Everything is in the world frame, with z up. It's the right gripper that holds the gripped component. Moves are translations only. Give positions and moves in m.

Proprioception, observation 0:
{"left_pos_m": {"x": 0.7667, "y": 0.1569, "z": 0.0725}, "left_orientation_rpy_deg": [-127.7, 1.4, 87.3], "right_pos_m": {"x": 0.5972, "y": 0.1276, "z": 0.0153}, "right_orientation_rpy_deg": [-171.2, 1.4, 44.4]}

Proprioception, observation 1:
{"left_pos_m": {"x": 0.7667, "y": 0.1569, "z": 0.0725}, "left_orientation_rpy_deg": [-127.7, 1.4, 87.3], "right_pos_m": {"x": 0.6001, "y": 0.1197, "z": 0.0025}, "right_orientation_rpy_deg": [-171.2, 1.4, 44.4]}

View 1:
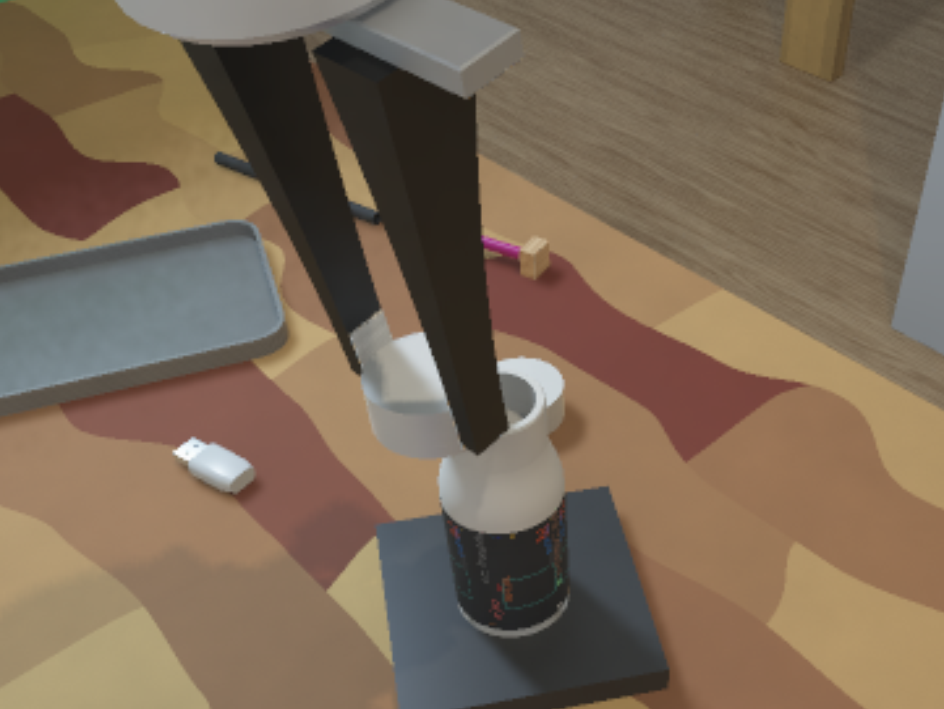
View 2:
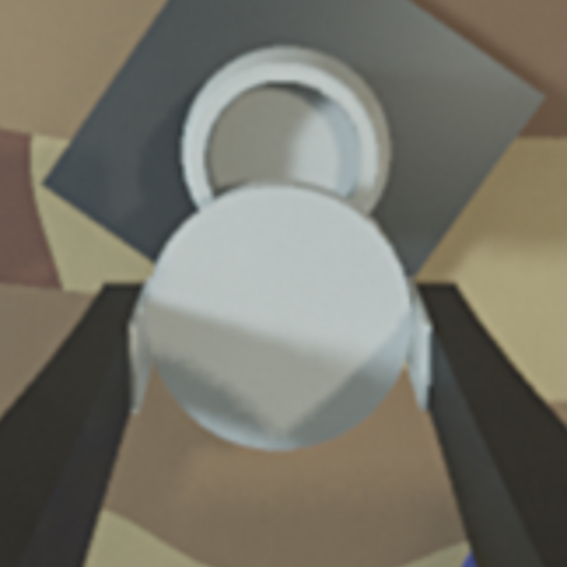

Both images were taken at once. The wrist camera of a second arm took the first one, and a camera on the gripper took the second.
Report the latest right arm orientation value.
[-171.2, 1.4, 44.4]
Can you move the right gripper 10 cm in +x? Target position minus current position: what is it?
{"x": 0.1000, "y": 0.0000, "z": 0.0000}
